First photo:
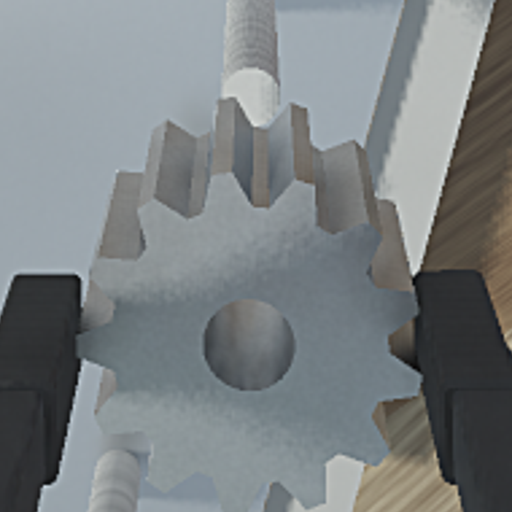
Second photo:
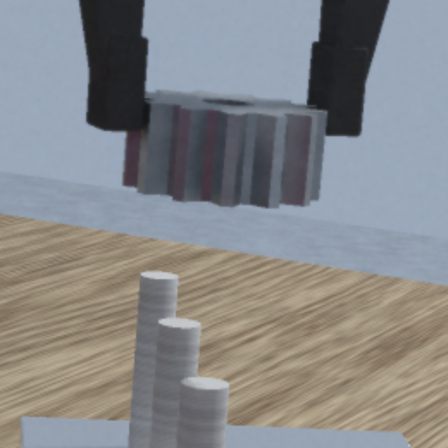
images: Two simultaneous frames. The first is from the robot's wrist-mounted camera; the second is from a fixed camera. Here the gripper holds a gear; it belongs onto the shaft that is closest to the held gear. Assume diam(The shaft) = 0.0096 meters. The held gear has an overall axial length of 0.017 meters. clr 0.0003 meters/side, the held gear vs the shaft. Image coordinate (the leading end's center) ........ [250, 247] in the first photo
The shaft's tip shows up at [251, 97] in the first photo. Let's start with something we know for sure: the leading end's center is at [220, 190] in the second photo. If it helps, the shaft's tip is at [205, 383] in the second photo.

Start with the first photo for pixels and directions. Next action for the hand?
It's lined up and straight, so guide it straight on.
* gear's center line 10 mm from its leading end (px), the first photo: [249, 300]
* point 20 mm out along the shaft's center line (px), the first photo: [251, 164]
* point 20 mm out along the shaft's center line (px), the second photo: [213, 284]
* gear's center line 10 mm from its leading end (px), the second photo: [225, 139]
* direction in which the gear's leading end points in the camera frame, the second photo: [-0.09, 0.98, 0.20]
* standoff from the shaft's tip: 39 mm
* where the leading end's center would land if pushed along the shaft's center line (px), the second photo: [205, 382]
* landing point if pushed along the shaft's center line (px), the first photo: [250, 99]
